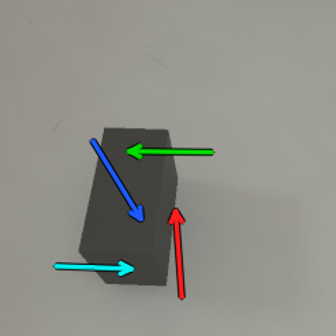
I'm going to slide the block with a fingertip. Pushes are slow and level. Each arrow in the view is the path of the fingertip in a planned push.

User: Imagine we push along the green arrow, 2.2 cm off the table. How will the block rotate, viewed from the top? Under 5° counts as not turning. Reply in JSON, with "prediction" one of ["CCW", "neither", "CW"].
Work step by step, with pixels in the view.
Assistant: The push goes from (211, 152) to (129, 151).
In the view, it goes mostly left.
The center of mass is at (136, 208).
The push's line passes above the center of mass.
Pushing left, above the center of mass, turns it counterclockwise.
Answer: {"prediction": "CCW"}
